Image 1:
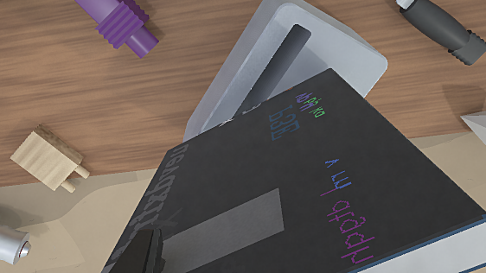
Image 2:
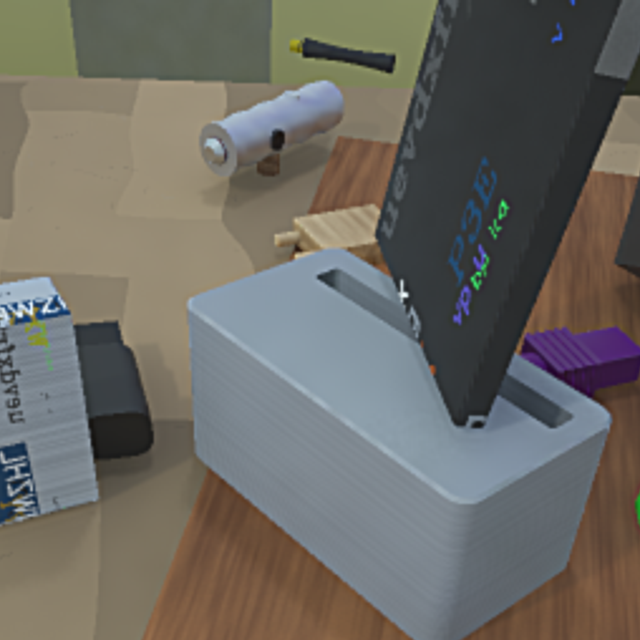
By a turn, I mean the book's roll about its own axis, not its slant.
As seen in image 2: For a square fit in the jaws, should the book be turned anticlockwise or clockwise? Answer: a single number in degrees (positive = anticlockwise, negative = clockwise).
-28
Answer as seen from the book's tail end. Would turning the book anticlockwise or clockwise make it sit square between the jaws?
Clockwise
